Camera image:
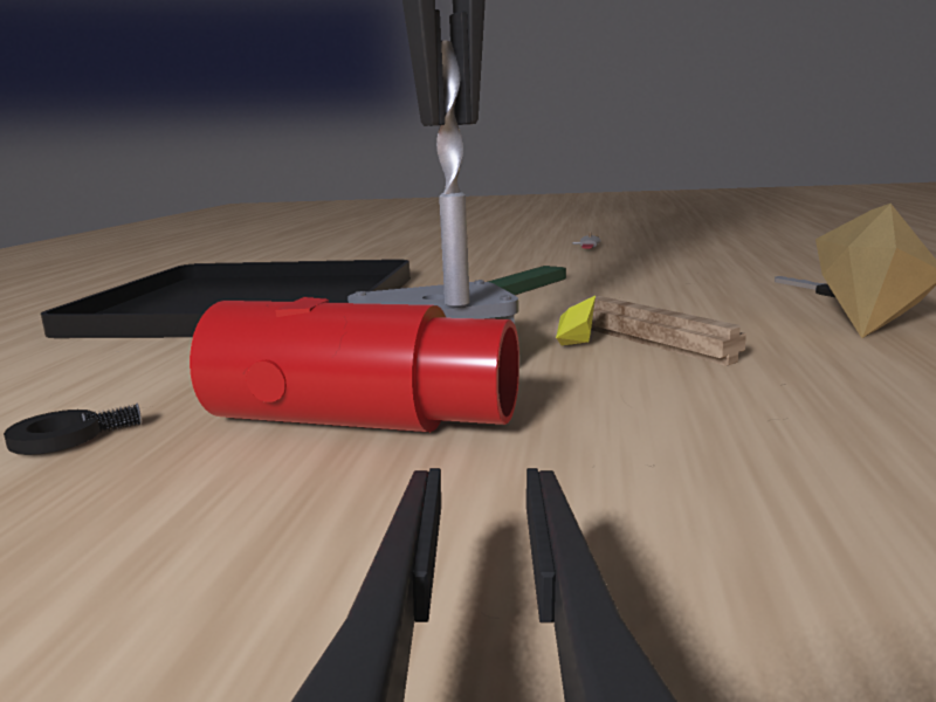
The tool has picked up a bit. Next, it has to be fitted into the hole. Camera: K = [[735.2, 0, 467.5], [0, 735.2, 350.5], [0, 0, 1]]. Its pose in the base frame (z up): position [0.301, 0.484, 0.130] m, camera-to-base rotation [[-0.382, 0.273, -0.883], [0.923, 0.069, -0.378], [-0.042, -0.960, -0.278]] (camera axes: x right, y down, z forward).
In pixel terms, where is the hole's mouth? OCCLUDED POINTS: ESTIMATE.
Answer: (434, 297)
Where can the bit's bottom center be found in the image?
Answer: (457, 305)
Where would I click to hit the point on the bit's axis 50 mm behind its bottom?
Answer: (451, 168)
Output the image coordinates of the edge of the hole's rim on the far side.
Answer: (434, 294)
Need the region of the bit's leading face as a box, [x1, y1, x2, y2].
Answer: [447, 302, 467, 307]
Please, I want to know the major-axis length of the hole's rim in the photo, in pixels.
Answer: 25 px
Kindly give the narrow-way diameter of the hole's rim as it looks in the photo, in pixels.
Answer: 5 px
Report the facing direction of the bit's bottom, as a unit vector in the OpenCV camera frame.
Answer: [0.04, 0.96, 0.28]
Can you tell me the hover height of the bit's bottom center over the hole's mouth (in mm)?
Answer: 1 mm
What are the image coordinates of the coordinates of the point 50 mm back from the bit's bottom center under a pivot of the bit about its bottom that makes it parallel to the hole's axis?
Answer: (451, 168)
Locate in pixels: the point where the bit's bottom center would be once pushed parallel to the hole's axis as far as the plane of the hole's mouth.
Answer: (457, 306)
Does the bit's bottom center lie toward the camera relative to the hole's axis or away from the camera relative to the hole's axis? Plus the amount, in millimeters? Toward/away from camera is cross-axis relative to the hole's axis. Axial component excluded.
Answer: Hard to tell from this view: somewhere between 21 mm toward and 11 mm toward. I'd look again from closer, or from another side.
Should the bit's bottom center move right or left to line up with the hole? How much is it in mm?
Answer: Left, 9 mm
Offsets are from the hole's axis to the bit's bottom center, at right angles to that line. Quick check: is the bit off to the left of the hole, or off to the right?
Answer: It's off to the right.
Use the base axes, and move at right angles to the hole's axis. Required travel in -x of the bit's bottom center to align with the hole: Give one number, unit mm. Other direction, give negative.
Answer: 14
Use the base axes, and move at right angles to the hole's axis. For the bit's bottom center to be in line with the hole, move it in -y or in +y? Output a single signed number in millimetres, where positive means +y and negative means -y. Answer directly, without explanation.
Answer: -16
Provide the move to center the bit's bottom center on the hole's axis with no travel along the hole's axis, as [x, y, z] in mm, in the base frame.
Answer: [-13.7, -15.8, 0.0]
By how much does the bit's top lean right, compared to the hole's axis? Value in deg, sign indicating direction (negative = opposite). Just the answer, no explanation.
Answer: 0
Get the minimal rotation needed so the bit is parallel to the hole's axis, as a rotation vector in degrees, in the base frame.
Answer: [0, 0, 0]
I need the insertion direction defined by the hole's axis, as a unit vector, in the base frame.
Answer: [0.00, 0.00, -1.00]
